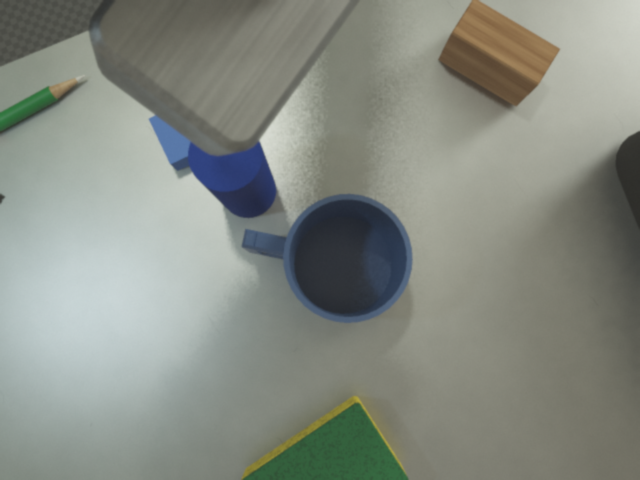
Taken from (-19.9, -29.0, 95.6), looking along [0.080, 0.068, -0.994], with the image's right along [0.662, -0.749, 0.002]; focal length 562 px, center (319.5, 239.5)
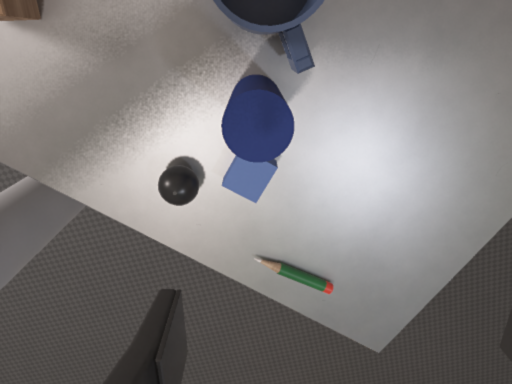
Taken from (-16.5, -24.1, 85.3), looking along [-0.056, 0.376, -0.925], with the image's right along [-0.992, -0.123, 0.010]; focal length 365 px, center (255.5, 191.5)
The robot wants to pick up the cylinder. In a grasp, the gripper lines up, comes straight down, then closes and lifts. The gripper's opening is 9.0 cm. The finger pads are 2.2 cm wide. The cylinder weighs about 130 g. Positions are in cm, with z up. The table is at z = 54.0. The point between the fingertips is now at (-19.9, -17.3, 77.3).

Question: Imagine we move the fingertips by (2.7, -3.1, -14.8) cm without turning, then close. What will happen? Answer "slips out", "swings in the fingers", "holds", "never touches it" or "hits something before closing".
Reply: holds

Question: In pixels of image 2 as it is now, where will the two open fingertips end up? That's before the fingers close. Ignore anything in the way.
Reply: (184, 107) and (330, 105)

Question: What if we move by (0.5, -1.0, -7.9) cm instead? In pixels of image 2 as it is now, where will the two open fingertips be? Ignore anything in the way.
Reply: (203, 184) and (396, 182)

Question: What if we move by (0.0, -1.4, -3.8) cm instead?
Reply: (204, 215) and (454, 212)
